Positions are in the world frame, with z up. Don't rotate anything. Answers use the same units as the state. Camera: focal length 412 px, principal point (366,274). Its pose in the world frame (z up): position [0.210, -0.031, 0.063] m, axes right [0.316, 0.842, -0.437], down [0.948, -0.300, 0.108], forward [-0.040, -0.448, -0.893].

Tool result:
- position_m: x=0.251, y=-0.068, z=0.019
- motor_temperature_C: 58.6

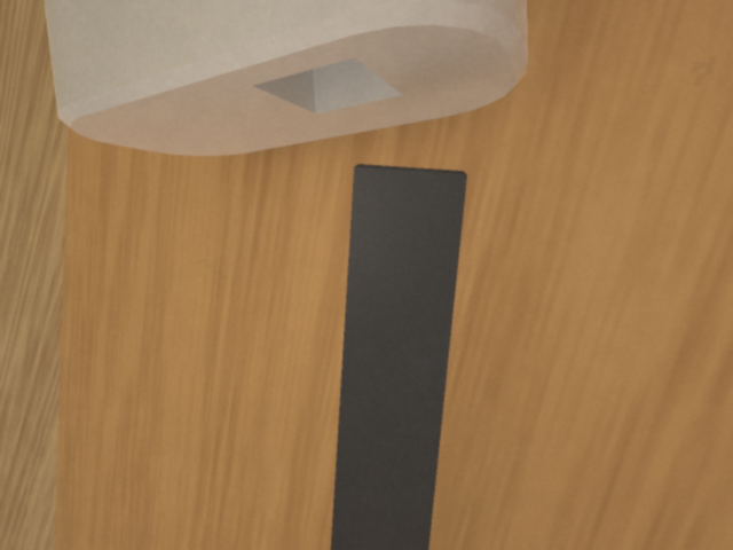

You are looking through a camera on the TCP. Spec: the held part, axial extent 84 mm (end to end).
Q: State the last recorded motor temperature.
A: 58.6 C
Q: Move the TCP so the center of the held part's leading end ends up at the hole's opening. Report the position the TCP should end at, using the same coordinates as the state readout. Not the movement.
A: x=0.239, y=-0.073, z=0.020
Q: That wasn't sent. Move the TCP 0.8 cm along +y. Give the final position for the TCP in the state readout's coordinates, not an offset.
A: x=0.251, y=-0.060, z=0.019
